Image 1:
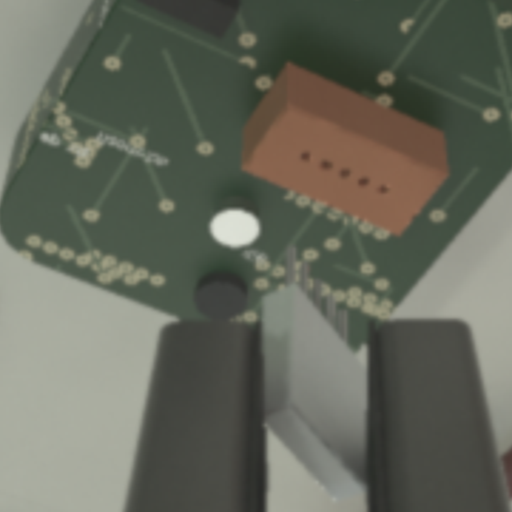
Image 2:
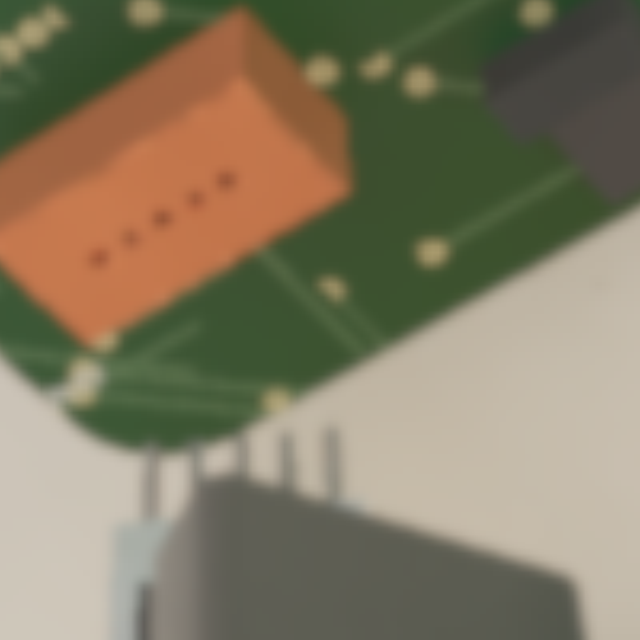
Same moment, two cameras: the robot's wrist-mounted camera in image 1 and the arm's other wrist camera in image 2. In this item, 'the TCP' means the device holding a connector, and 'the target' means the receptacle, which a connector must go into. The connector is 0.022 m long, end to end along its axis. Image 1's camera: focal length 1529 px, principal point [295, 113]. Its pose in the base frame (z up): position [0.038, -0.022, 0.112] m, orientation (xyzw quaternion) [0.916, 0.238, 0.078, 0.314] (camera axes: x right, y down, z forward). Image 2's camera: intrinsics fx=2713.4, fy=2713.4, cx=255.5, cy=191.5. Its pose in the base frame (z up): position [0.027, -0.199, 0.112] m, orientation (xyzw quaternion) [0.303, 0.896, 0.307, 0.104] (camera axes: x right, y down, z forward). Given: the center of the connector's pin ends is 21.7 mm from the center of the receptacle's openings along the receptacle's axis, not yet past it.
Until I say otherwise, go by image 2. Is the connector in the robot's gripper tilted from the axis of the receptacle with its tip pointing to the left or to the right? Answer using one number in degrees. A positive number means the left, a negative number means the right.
1
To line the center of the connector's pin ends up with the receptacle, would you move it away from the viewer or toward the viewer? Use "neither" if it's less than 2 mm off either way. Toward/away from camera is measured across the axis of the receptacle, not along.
neither
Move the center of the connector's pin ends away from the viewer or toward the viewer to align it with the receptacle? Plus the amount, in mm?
Away, 2 mm
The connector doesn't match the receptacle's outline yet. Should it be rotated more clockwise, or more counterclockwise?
It should be rotated more counterclockwise.
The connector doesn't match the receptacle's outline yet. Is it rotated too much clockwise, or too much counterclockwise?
It's rotated too much clockwise.
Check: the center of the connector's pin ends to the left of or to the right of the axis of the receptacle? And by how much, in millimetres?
Right, 5 mm
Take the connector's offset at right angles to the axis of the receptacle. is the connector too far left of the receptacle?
no
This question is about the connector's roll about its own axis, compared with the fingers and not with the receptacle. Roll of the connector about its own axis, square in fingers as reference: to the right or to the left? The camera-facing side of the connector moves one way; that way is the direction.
Left
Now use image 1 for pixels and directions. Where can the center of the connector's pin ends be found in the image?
[317, 281]
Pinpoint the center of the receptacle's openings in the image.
[345, 174]
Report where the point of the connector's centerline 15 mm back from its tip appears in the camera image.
[315, 392]
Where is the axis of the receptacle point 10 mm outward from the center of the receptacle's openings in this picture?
[346, 233]
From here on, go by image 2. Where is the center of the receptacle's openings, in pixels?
[162, 221]
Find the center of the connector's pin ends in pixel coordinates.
[241, 442]
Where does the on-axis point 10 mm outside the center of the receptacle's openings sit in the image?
[158, 324]
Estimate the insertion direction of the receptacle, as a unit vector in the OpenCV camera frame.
[0.00, -0.61, 0.79]
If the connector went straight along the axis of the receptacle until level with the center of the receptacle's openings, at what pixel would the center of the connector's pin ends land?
[242, 203]
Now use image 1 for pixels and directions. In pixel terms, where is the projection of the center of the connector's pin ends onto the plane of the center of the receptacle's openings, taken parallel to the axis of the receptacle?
[316, 146]
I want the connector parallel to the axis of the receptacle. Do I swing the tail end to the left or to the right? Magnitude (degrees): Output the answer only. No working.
Right, 1 degree
